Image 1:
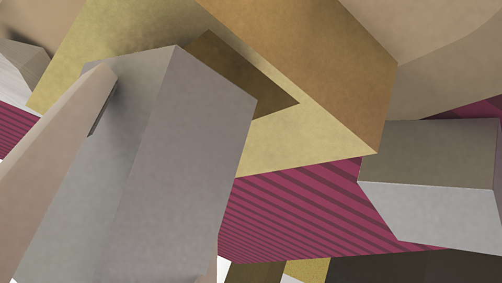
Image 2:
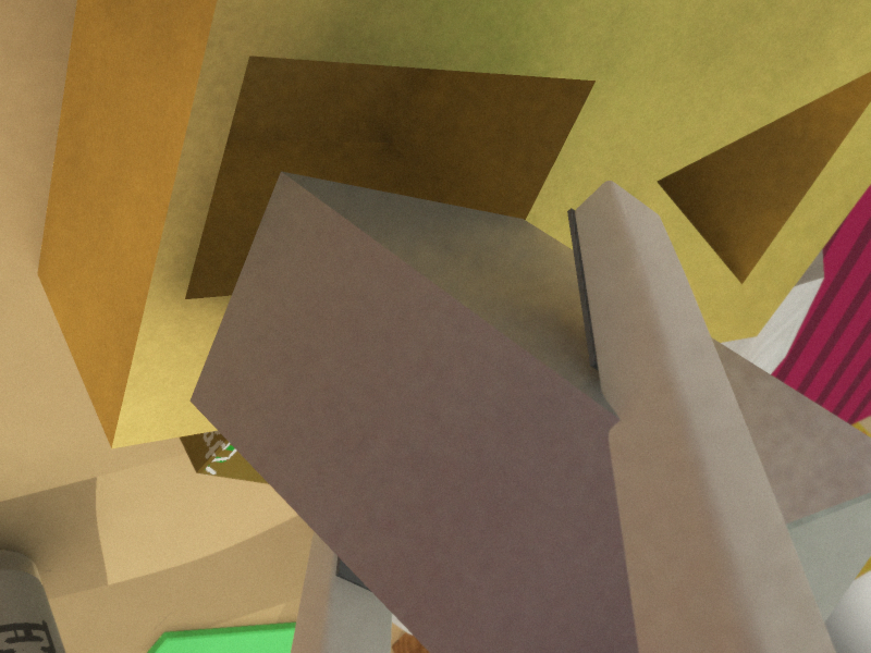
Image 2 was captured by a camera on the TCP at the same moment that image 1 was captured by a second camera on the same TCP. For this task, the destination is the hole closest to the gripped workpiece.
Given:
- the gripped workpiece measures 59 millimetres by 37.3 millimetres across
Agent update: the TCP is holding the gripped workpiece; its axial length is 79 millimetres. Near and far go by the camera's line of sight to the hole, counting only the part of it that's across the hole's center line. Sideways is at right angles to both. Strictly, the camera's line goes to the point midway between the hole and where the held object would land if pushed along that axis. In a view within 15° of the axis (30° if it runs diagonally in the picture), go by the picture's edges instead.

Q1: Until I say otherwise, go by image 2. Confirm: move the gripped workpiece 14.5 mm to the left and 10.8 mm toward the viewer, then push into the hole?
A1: Not yet. That move goes the wrong way. Swing the gripped workpiece's back end 13 degrees to the left, pivoting on its leading end. Twist it 14 degrees anticlockwise, as seen from its back end. Shift the gripped workpiece 14.5 mm to the right and 10.8 mm toward the viewer. Then guide it straight in.

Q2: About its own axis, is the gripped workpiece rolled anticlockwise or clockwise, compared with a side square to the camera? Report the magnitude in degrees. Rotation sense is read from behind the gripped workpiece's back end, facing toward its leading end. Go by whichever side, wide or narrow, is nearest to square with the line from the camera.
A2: anticlockwise, 22 degrees
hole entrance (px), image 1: [209, 93]
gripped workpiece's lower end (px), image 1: [167, 79]
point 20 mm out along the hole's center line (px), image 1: [189, 136]
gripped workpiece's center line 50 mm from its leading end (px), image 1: [119, 213]
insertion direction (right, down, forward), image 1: [0.33, -0.84, 0.42]
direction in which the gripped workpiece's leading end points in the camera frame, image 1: [0.28, -0.94, 0.22]
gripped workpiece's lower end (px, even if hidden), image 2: [372, 299]
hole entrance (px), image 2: [399, 185]
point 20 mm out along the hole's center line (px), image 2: [463, 265]
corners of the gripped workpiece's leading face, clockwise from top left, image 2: [280, 173], [519, 219], [437, 387], [191, 396]
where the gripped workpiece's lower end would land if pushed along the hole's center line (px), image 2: [353, 272]
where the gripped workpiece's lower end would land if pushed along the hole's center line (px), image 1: [174, 65]
